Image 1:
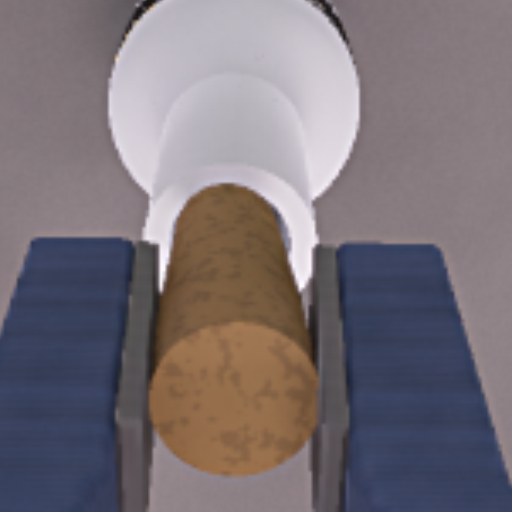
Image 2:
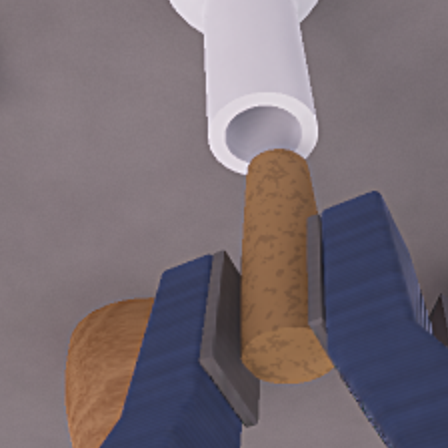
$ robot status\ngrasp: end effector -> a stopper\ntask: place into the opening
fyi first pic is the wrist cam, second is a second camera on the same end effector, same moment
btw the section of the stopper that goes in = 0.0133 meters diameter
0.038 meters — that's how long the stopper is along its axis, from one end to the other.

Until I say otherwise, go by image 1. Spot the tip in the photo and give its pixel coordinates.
(226, 230)
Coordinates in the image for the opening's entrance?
(229, 246)
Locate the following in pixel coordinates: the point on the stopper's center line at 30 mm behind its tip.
(233, 358)
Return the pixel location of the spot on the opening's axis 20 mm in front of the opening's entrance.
(227, 320)
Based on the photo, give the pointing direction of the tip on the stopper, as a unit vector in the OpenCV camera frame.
[-0.02, -0.35, 0.94]
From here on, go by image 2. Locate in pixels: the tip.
(277, 172)
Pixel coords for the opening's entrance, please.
(263, 135)
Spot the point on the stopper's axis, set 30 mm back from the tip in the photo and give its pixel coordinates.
(287, 312)
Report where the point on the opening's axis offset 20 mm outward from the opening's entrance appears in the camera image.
(272, 219)
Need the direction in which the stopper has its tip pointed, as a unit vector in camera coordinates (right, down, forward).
[-0.06, -0.72, 0.69]
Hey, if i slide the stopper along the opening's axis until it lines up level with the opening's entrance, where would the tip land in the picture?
(274, 149)
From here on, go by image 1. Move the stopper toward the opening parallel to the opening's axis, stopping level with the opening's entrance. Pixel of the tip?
(227, 212)
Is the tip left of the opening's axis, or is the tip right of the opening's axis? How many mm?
Left, 0.4 mm
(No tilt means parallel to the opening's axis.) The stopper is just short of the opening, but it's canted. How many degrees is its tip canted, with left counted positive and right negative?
+1.9°
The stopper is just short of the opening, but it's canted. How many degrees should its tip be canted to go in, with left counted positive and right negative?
-1.9°
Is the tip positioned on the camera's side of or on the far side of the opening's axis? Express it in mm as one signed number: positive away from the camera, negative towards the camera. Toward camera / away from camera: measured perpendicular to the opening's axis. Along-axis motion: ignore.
-3.9
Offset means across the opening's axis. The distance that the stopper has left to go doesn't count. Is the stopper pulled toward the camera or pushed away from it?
pulled
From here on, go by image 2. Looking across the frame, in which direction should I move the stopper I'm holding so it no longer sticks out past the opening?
To the left.
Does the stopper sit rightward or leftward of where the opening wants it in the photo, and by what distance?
Rightward, 1.7 mm
